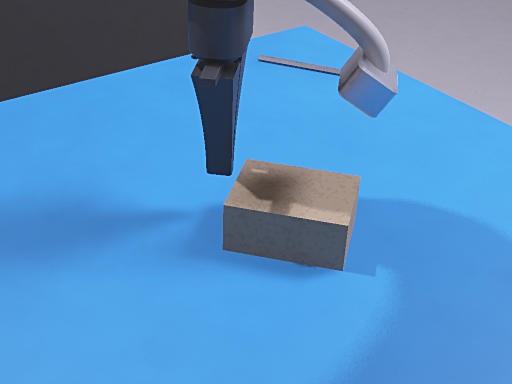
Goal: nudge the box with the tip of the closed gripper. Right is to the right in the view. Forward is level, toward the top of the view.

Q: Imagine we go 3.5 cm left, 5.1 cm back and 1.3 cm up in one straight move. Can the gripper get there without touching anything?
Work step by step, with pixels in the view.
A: Path of the gripper's tip: [219, 172] to [159, 196]
Height above the table: 3.0 cm to 4.3 cm
Nothing is in the way.
Answer: Yes
